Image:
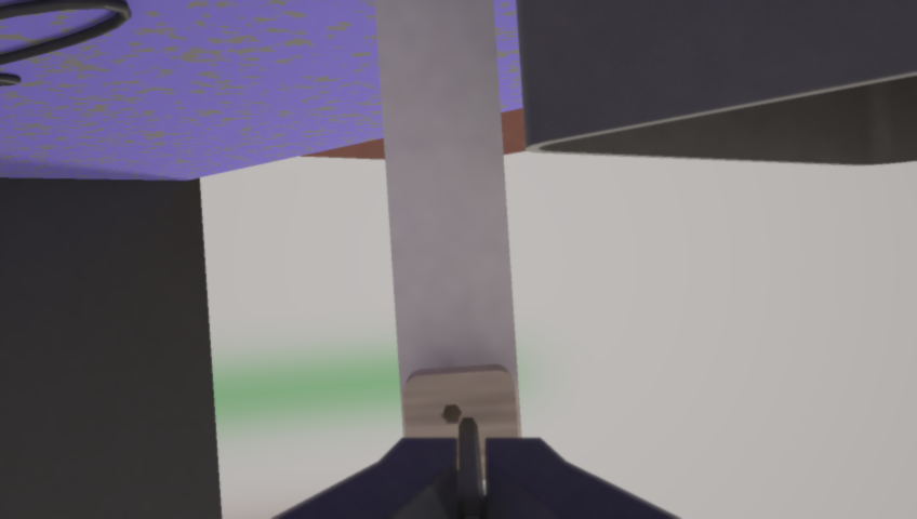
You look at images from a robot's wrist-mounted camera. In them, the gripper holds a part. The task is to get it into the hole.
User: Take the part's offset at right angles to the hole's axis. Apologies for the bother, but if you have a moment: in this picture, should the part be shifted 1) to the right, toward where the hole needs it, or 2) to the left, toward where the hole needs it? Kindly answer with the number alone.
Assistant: 2
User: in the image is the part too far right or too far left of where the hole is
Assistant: too far right
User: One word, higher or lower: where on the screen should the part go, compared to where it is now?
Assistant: higher
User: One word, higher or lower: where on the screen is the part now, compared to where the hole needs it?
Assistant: lower
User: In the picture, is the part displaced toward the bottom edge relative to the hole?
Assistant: Yes
